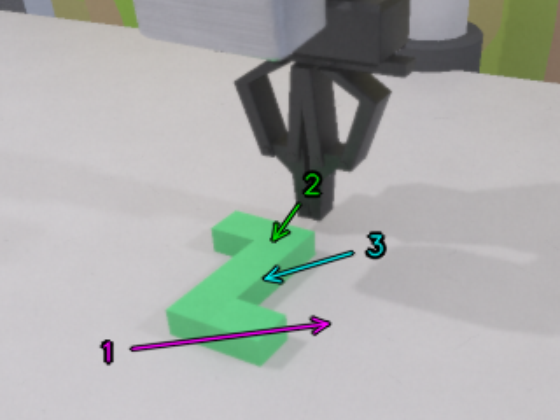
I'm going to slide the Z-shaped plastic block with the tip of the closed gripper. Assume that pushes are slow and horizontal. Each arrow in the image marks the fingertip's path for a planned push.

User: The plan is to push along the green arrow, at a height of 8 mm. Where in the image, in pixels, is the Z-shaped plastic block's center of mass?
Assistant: (246, 280)

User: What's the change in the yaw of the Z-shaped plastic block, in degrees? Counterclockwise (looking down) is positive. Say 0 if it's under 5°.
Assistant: 0
